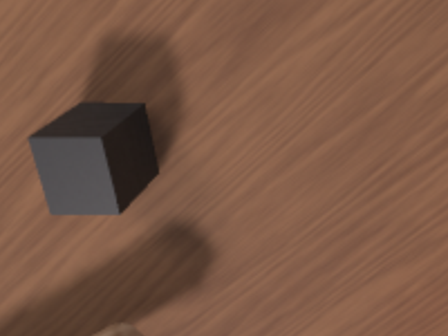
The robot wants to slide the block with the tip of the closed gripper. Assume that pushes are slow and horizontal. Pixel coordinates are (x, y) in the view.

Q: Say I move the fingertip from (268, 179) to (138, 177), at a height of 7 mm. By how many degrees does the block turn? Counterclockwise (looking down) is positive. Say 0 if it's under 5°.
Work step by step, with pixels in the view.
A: In the view, it goes mostly left.
The center of mass is at (99, 156). Projected to the push's height, it's at (110, 147).
The push's line passes below the center of mass.
Pushing left, below the center of mass, turns it clockwise.
Answer: -27
